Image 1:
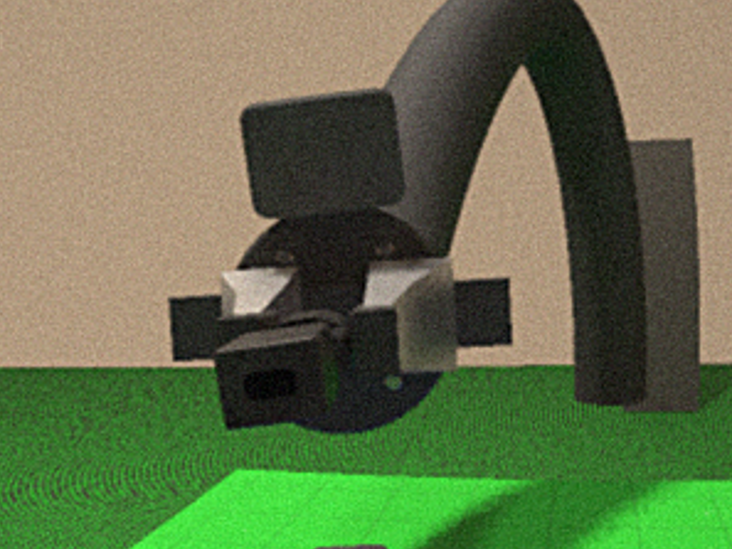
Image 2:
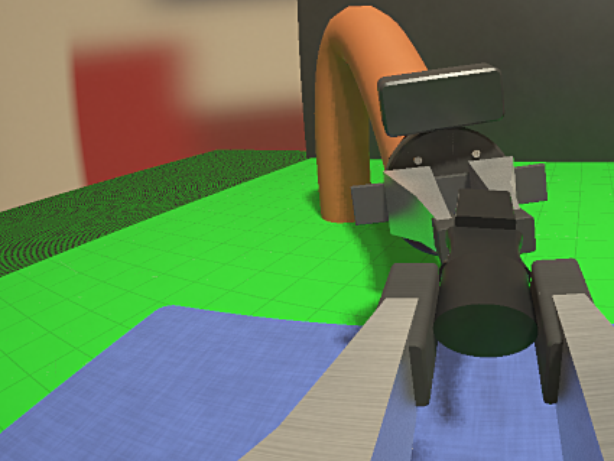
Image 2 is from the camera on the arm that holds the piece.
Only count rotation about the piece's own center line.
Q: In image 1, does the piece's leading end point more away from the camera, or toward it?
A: Toward
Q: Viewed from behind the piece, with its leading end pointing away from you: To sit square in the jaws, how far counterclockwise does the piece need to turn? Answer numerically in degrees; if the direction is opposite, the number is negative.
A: 5
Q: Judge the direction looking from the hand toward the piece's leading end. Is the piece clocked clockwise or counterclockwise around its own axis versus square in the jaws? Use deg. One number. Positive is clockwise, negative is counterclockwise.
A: 5
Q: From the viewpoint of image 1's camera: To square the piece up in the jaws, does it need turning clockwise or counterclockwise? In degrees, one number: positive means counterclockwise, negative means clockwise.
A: -5
